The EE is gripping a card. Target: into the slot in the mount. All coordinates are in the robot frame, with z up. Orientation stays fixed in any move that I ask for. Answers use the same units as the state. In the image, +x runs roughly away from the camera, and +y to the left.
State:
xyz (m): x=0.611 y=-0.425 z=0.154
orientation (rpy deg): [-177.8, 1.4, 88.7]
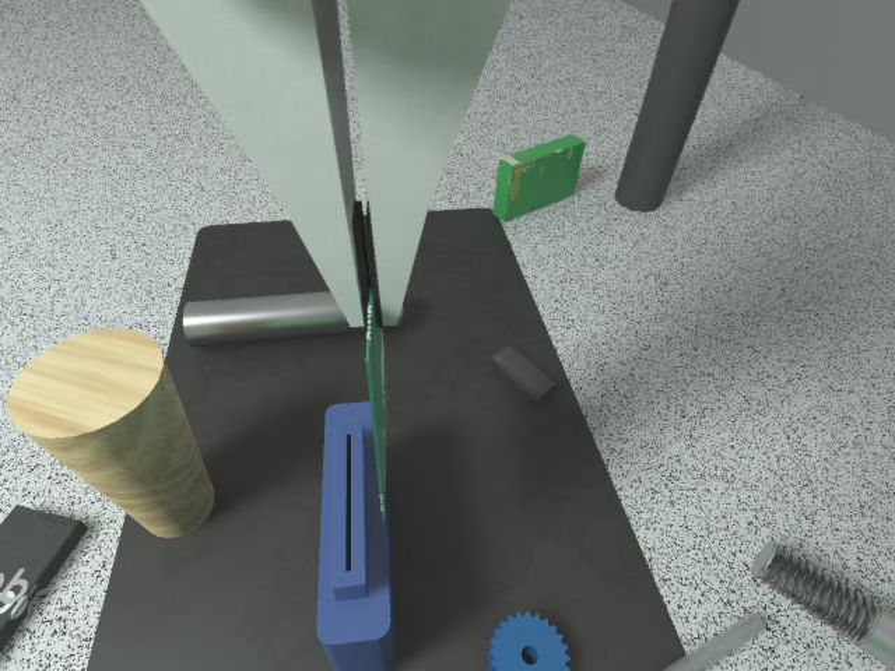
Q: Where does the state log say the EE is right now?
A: x=0.611 y=-0.425 z=0.154
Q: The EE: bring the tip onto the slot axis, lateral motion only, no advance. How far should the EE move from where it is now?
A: x=-0.012 y=0.014 z=0.000
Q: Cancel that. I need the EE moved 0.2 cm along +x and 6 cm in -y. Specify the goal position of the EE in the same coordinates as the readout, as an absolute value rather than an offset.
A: x=0.613 y=-0.485 z=0.154
